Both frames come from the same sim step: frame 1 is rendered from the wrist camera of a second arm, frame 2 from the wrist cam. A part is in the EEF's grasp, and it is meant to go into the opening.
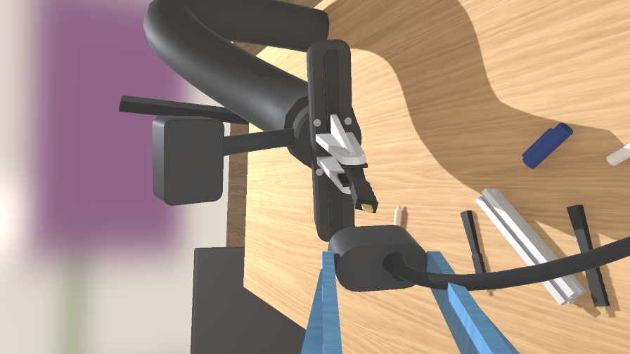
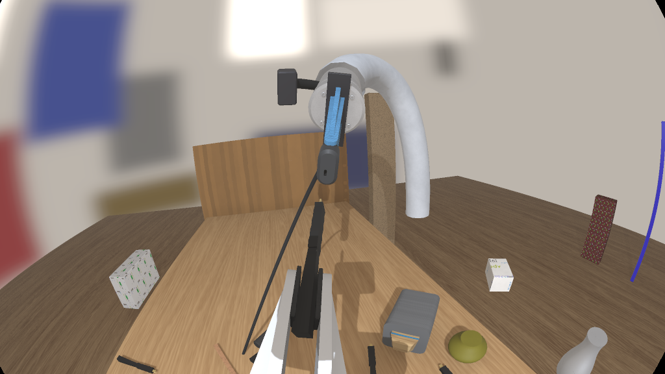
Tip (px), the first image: (368, 210)
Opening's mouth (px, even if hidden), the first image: (378, 240)
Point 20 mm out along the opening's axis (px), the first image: (362, 217)
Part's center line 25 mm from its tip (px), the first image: (361, 190)
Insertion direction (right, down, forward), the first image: [0.14, 0.27, -0.95]
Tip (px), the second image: (321, 201)
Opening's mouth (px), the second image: (325, 173)
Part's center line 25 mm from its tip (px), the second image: (316, 234)
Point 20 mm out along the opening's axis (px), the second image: (322, 188)
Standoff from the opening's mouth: 27.7 mm
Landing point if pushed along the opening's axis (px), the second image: (324, 178)
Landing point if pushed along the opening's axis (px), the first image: (390, 239)
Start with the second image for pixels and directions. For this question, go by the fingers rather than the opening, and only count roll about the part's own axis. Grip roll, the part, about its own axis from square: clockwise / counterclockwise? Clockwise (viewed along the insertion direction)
Counterclockwise
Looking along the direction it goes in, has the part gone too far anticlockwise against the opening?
Yes
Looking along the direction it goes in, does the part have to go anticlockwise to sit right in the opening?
No
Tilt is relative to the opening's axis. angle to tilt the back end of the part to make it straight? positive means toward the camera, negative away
+8°
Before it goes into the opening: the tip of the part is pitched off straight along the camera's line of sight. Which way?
Toward the lens
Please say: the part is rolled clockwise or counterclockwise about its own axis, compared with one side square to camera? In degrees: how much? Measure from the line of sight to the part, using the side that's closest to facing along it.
Hard to tell from this view: somewhere between 4 degrees clockwise and 39 degrees counterclockwise. A closer look or another angle would help.
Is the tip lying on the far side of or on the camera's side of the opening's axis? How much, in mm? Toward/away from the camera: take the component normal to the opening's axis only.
3.9 mm to the far side
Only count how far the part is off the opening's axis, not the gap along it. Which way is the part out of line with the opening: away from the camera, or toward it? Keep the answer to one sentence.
It is out of line away from the camera.
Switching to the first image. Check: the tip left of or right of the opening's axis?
Right
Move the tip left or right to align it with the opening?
Left
